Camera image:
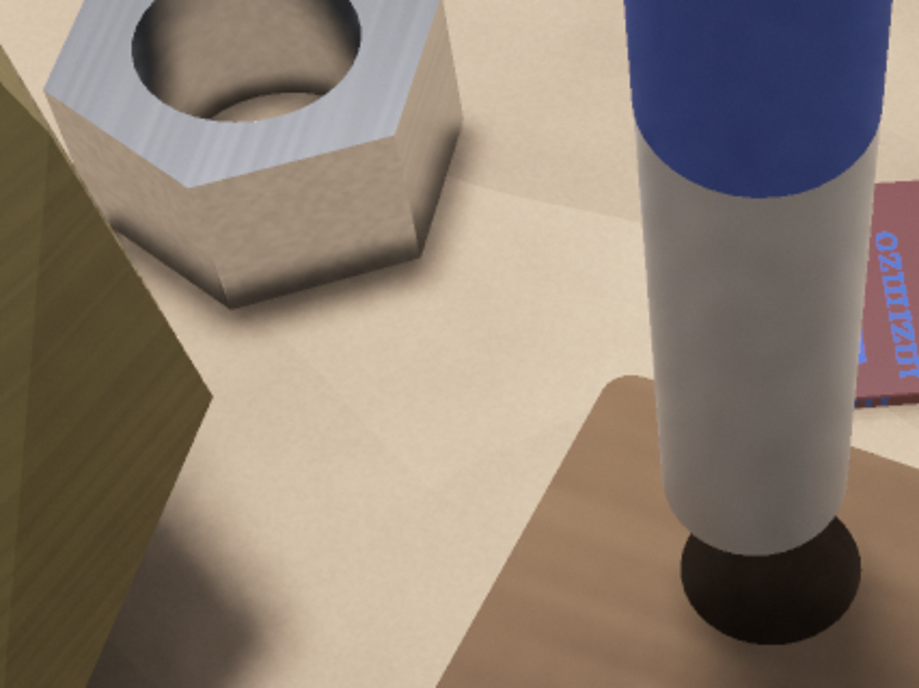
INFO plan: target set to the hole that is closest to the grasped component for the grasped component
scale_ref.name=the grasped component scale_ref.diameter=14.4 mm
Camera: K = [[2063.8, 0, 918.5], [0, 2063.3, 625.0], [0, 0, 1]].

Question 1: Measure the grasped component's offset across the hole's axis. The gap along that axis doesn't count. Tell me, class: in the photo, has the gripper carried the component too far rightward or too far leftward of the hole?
It has carried it too far leftward.
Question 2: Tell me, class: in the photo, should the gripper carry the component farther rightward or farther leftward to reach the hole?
It should carry it farther rightward.
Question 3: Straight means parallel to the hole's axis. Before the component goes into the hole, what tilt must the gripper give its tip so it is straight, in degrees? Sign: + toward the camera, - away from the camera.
+6°
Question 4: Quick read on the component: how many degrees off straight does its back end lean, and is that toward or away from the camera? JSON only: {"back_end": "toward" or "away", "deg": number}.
{"back_end": "toward", "deg": 6}
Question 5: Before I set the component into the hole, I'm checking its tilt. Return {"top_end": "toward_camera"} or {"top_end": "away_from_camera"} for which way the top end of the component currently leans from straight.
{"top_end": "toward_camera"}
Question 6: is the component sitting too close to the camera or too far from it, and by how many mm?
too far from the camera, 1.1 mm
